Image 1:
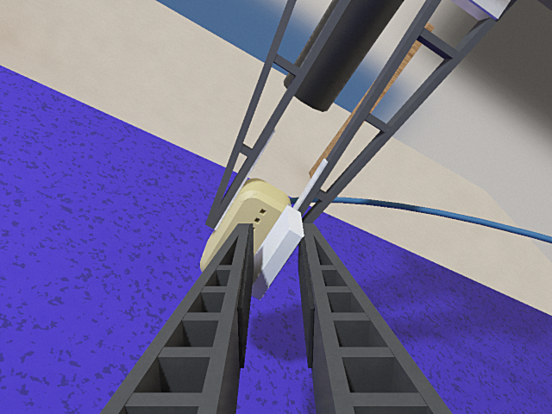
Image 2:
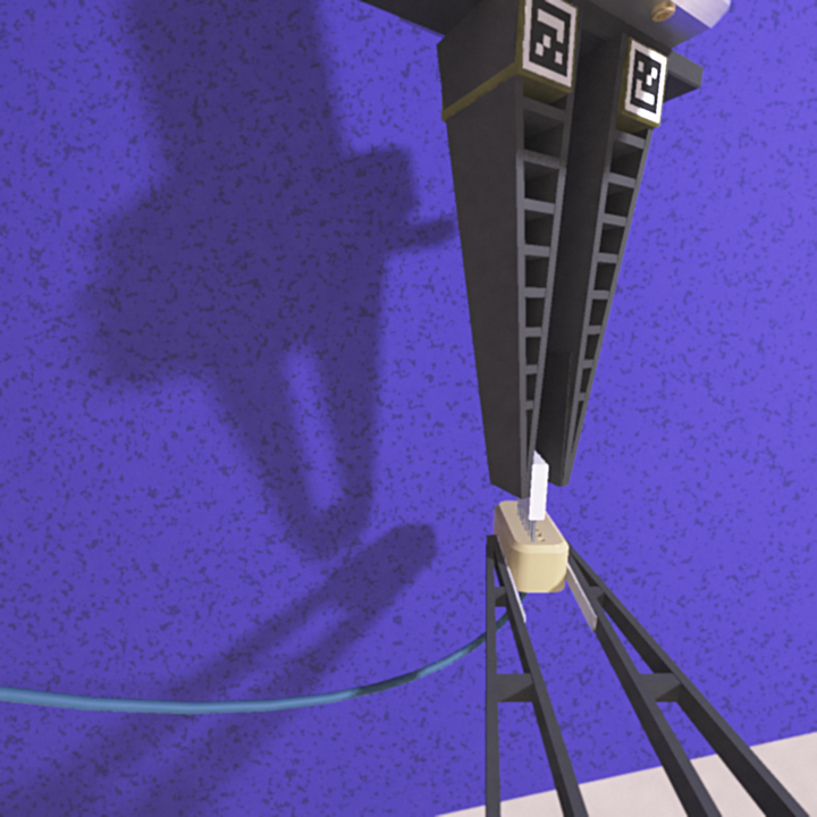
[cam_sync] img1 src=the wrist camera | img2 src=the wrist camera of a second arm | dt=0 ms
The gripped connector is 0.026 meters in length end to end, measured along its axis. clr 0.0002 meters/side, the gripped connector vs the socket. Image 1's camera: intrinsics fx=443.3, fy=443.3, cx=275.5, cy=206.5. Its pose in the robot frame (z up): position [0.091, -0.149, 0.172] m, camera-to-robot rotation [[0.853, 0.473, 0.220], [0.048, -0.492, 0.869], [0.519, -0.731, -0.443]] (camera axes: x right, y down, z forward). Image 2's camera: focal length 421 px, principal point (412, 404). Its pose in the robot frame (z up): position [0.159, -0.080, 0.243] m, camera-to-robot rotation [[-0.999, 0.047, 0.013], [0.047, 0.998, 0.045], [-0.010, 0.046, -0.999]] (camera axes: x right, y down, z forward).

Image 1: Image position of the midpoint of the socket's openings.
(249, 233)
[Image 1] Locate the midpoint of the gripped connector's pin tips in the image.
(274, 227)
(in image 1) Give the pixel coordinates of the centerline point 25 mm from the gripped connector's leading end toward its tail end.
(274, 263)
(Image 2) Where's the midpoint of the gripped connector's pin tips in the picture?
(525, 527)
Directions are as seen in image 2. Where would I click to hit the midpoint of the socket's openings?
(534, 526)
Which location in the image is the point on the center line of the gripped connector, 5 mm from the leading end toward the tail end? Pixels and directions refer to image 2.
(526, 513)
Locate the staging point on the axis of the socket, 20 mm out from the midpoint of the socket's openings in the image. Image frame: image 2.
(537, 473)
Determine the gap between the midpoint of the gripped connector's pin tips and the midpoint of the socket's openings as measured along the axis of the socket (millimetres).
3.7 mm
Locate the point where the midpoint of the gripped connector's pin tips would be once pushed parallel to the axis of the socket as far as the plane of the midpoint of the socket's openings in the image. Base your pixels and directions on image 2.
(524, 537)
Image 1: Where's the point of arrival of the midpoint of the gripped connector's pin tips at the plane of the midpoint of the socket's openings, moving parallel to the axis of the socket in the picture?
(274, 223)
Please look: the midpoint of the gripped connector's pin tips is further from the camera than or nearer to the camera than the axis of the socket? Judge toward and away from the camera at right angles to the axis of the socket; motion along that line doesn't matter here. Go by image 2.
nearer
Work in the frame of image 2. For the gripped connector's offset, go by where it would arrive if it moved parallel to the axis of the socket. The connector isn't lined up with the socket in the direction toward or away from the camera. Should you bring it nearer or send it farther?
Farther
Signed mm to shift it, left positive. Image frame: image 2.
-2.8 mm
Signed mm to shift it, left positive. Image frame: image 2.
-2.8 mm
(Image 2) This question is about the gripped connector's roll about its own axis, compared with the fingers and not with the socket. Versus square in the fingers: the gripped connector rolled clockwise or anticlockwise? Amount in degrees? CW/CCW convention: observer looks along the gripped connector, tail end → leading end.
clockwise, 31°
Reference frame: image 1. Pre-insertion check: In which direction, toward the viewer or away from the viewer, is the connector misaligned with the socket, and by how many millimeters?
Toward the viewer, 4.3 mm
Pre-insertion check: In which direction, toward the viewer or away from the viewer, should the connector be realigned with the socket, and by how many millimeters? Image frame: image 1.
Away from the viewer, 4.3 mm
